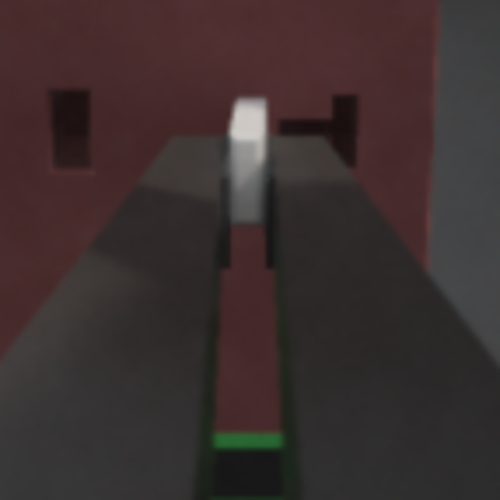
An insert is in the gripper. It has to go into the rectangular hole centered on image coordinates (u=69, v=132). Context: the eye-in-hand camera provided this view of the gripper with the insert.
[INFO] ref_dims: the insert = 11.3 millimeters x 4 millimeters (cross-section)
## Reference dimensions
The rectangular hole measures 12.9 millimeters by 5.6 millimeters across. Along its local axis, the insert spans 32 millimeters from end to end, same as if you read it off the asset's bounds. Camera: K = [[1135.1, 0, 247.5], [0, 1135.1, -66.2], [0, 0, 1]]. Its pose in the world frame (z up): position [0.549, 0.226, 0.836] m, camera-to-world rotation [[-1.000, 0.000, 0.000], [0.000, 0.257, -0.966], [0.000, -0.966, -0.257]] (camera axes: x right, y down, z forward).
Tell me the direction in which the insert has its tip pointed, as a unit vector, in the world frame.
[-0.02, -0.96, -0.27]
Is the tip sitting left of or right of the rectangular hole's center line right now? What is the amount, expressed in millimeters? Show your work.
Tip at [251, 137], rectangular hole at [69, 132]
Gap along the axis ≈ 1.5 mm
Pushed straight in, it lands at [251, 133]
Its miss has a component of 179.1 px right
Scale that way ≈ 6.68 px/mm
Offset = 179.1 / 6.68 = 26.8 mm
So: Right, 26.8 mm
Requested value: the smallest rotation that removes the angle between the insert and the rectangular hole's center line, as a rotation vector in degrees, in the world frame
[-16, 0, 1]
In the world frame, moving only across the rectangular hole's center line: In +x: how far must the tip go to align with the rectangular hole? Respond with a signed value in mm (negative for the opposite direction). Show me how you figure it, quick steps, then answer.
Move right ≈ -26.8 mm, along [-0.98, 0.00, -0.18]
Move away from the camera ≈ 4.7 mm, along [0.18, 0.00, -0.98]
x: -26.8 × -0.98 + 4.7 × 0.18 = 27.1 mm
So: 27.1
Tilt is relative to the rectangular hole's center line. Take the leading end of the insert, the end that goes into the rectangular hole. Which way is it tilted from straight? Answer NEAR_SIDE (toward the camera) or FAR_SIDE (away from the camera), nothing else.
FAR_SIDE
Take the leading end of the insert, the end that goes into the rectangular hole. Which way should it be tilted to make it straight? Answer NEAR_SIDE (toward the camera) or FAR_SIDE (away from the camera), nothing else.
NEAR_SIDE
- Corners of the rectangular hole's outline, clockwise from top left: [49, 92], [86, 92], [89, 171], [52, 171]
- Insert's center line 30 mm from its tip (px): [247, 177]
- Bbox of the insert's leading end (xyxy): [242, 104, 259, 170]
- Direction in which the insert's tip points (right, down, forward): [0.02, 0.01, 1.00]
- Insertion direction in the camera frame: [0.00, -0.26, 0.97]
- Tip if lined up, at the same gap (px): [68, 136]
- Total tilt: 16°
